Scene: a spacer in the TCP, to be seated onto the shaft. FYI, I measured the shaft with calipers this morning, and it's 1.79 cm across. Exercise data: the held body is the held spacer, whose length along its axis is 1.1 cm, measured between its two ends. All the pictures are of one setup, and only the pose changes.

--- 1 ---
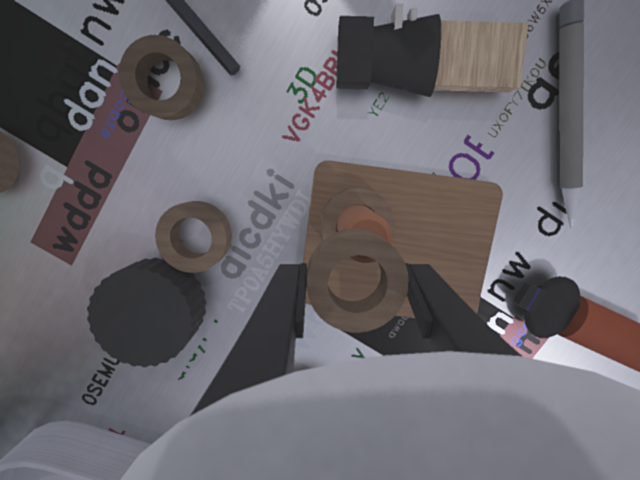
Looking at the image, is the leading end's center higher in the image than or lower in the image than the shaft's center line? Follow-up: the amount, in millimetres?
11.9 mm lower
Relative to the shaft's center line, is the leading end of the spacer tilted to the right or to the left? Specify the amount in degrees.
3° left
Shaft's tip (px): (367, 239)
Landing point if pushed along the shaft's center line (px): (352, 272)

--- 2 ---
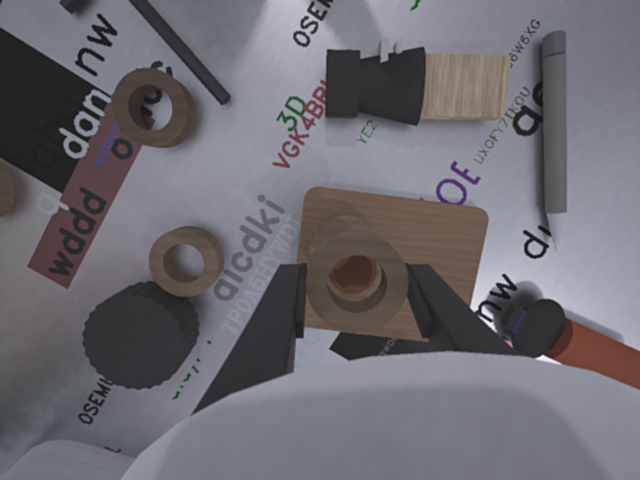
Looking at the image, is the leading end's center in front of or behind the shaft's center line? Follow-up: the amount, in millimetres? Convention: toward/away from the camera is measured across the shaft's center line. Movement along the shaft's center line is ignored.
0.0 mm
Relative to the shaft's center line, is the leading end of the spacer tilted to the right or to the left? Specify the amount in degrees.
0°
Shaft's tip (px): (352, 271)
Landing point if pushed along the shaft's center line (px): (352, 271)

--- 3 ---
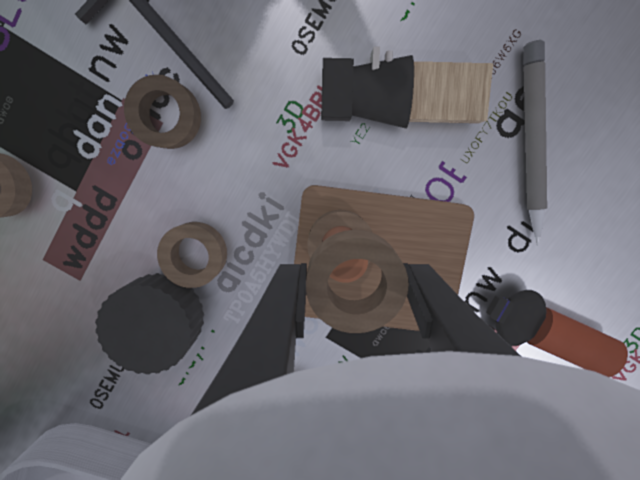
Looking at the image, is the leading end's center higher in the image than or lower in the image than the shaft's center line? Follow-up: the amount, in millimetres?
0.5 mm lower
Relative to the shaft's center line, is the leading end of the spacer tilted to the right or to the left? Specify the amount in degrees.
0°
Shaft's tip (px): (346, 262)
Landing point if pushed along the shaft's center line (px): (350, 263)

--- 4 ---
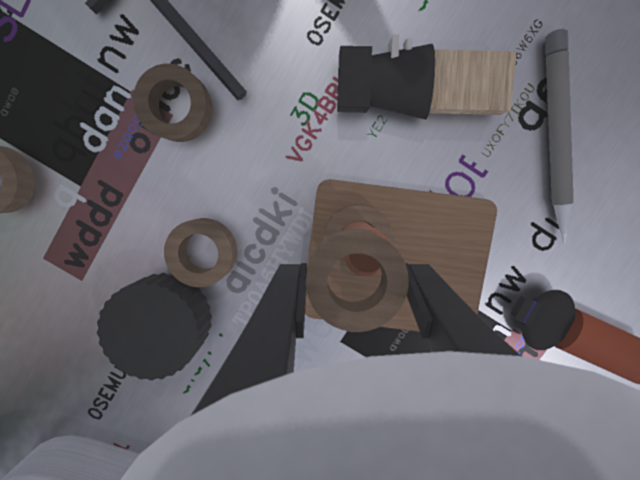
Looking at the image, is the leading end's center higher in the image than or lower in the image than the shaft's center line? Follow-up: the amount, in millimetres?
5.9 mm lower
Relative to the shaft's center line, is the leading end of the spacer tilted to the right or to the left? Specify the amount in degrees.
0°
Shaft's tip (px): (368, 253)
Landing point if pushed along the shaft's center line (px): (351, 269)

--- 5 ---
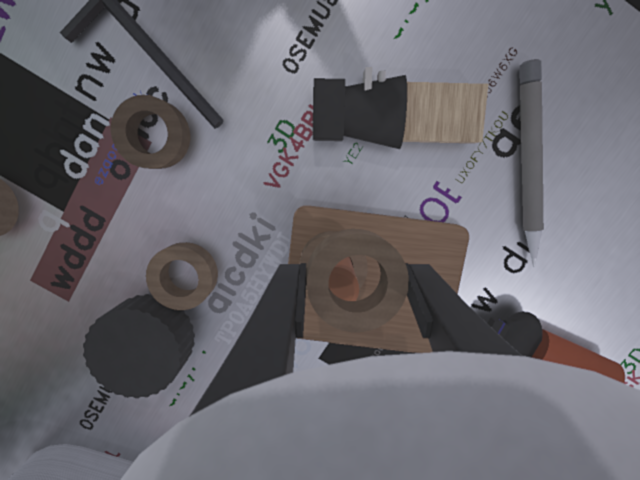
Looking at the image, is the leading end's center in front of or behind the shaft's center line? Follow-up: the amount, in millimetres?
8.4 mm in front
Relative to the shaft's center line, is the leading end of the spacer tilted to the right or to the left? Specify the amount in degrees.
3° left
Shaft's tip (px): (336, 291)
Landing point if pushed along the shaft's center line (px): (350, 266)

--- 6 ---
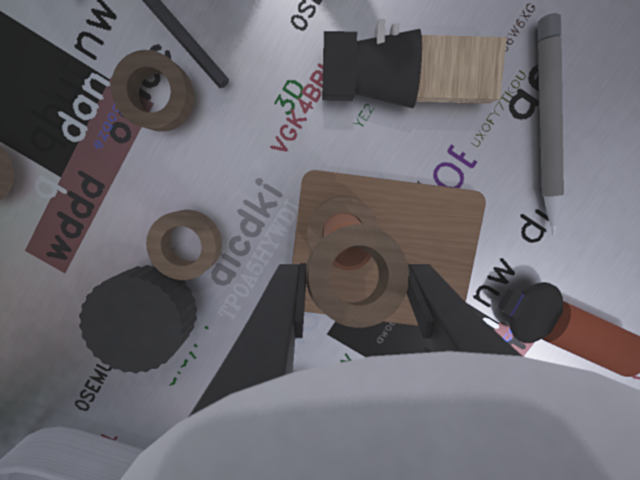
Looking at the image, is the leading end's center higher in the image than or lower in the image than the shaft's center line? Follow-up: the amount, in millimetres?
8.3 mm lower
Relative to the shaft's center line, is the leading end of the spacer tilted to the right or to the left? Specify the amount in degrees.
8° left
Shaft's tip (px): (349, 247)
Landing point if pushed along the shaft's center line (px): (350, 270)

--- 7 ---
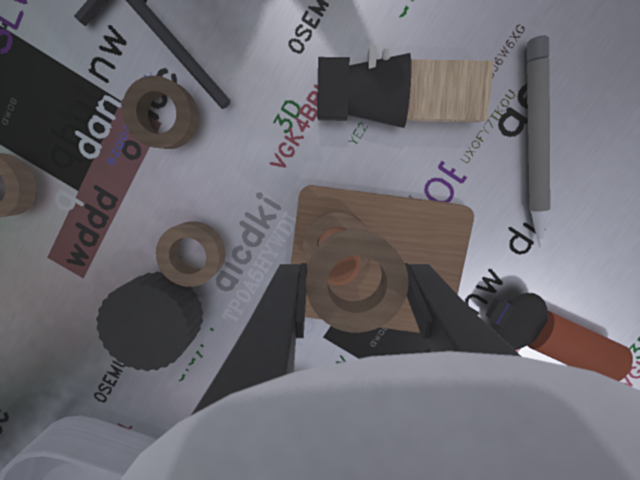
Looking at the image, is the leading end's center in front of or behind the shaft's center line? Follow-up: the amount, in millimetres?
0.1 mm in front
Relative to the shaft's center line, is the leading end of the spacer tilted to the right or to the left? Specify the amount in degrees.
2° left
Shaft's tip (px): (337, 264)
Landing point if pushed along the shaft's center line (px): (351, 263)

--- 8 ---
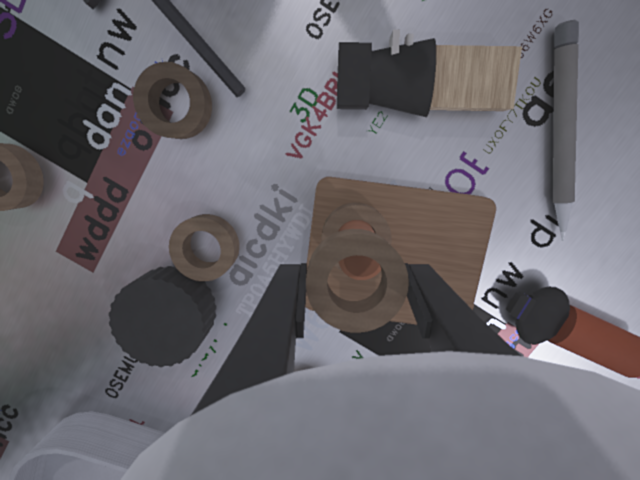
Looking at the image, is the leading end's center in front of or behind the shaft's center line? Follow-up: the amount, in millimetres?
1.2 mm behind
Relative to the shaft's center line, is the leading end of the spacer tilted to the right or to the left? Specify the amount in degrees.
2° left
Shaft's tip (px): (362, 259)
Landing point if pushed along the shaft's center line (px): (352, 264)
